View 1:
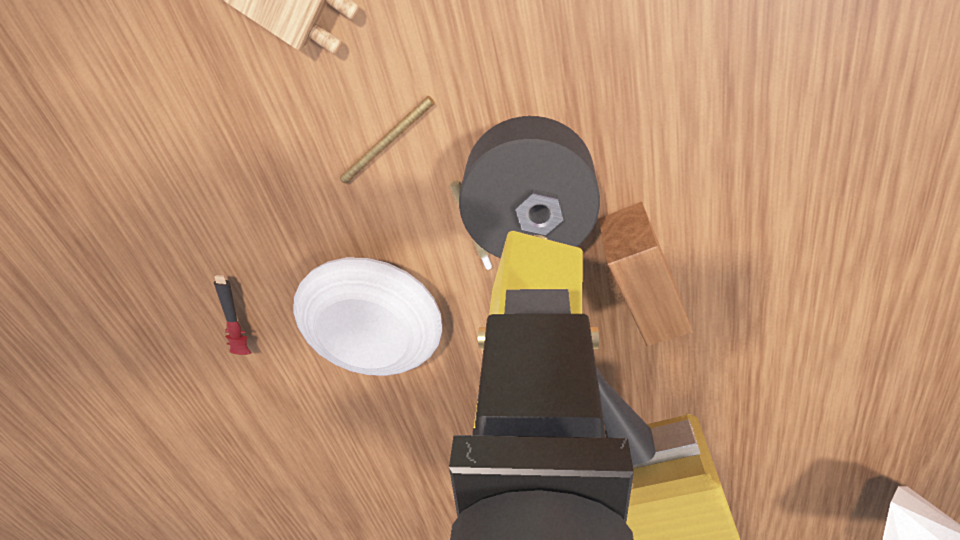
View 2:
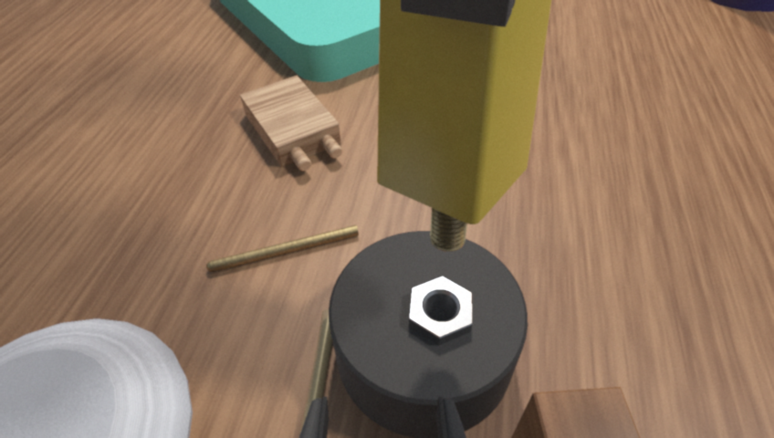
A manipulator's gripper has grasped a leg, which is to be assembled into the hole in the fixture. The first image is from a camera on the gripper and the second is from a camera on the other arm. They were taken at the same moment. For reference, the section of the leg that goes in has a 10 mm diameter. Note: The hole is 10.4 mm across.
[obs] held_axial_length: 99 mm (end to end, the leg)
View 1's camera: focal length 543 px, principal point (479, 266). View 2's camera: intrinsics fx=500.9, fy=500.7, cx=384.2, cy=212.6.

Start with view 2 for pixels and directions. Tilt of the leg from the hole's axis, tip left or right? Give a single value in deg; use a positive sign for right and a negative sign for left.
1

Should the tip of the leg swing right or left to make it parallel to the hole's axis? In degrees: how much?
1° left

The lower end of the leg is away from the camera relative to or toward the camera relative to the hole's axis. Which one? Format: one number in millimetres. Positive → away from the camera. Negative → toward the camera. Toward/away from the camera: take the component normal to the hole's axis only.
2.9

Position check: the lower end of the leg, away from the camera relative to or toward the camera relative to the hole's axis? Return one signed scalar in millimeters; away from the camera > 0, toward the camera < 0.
2.9

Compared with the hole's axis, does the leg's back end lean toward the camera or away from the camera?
Away

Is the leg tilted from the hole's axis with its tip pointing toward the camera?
Yes
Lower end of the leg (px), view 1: (538, 244)
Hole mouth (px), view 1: (539, 215)
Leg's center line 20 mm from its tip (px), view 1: (536, 267)
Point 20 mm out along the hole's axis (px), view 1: (539, 238)
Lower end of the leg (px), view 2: (447, 239)
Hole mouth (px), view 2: (441, 305)
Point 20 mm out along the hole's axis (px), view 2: (445, 268)
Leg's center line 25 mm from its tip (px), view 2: (453, 167)
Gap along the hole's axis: 29.8 mm
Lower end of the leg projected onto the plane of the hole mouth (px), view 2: (441, 297)
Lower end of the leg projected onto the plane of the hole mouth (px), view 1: (537, 210)
